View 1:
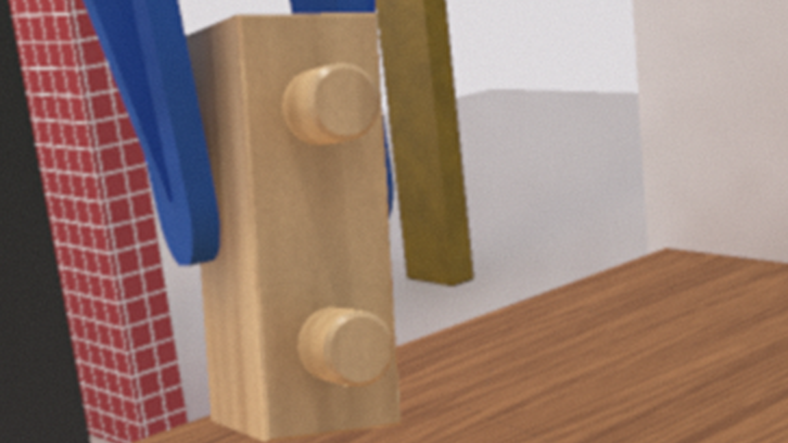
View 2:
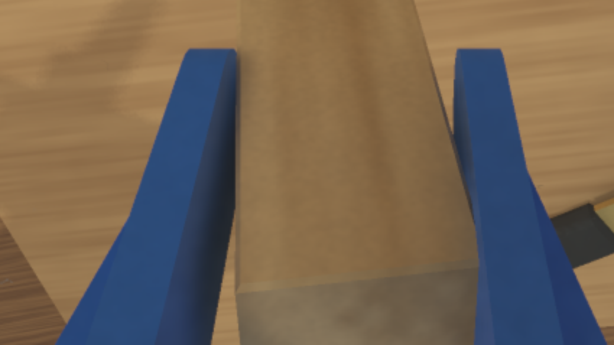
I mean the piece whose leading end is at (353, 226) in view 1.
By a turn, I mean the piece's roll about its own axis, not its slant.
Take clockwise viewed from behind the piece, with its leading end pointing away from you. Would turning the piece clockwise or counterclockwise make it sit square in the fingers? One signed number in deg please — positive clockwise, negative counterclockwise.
7

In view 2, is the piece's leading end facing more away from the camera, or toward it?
away

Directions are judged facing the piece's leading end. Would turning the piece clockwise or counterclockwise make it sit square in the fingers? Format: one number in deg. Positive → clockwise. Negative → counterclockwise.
-7
